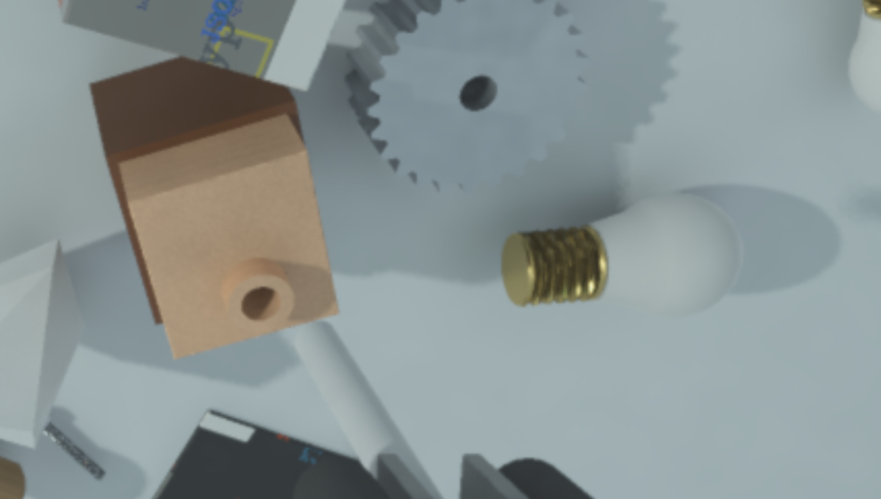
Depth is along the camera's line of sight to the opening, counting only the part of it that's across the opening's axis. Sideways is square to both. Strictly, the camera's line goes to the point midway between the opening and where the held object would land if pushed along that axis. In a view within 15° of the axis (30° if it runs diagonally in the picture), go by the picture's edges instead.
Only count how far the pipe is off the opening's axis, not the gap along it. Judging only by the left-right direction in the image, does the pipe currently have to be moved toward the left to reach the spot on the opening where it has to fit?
Yes
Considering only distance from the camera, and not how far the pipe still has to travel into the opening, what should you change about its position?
Move it farther from the camera
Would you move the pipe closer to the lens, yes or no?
No
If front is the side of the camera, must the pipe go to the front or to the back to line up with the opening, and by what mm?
To the back, 13 mm.
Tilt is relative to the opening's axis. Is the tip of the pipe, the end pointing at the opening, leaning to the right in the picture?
No
